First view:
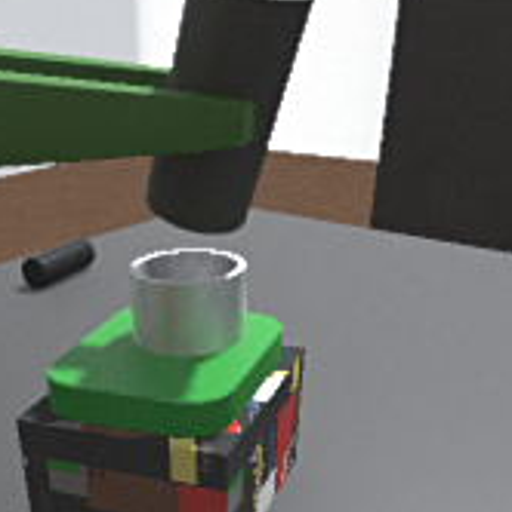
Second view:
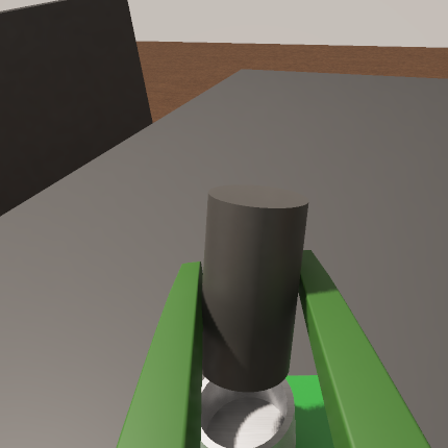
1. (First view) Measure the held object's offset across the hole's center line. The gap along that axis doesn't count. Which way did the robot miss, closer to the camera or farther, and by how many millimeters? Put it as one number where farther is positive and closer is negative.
-2.5 mm

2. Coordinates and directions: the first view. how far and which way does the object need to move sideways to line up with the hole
2.2 mm left

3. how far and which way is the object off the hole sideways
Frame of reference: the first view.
2.2 mm right

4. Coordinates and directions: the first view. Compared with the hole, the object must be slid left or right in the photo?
Left

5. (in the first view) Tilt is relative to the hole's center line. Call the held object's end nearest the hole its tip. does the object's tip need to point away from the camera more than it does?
no

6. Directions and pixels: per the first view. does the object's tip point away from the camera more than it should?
yes

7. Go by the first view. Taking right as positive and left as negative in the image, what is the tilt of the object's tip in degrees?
-14°

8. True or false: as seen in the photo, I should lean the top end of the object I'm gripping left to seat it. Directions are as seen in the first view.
True
